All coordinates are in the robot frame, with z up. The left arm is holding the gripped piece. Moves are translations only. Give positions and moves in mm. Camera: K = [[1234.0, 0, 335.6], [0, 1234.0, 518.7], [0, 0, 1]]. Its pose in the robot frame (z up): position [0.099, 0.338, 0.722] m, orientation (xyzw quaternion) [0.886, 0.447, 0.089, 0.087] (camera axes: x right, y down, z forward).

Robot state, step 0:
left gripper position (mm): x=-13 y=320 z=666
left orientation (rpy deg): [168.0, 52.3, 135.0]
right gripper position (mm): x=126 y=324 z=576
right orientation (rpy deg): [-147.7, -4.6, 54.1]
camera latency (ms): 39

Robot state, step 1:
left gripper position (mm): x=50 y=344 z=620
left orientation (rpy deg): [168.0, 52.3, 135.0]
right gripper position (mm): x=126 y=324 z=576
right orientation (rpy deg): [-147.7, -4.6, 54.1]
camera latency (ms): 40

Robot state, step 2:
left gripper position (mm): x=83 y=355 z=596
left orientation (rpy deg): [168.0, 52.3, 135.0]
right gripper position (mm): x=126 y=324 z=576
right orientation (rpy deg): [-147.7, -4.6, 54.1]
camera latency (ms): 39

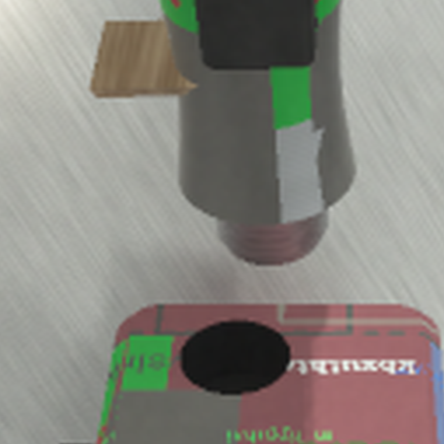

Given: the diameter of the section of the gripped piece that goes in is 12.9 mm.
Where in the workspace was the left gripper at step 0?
x=-13 y=320 z=666
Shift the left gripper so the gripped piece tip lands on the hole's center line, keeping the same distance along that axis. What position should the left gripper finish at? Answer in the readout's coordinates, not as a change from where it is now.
x=83 y=349 z=601
